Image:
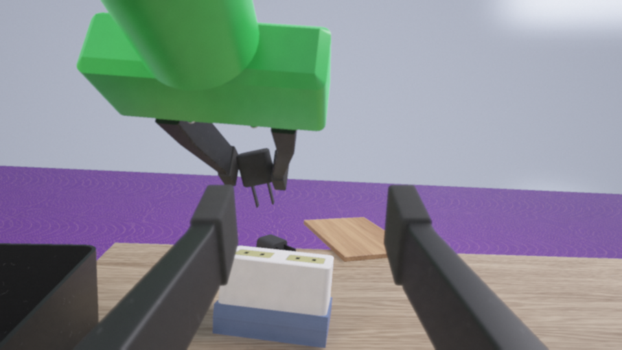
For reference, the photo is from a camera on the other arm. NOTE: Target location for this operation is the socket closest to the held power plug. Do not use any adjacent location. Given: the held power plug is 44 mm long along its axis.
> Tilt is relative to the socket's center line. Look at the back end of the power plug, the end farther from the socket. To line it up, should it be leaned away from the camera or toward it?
Away

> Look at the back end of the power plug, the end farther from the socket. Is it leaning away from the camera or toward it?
Toward it

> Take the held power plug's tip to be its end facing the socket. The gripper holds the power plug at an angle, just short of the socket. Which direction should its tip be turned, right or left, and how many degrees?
Left, 18 degrees

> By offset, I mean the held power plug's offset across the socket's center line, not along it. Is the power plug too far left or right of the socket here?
right
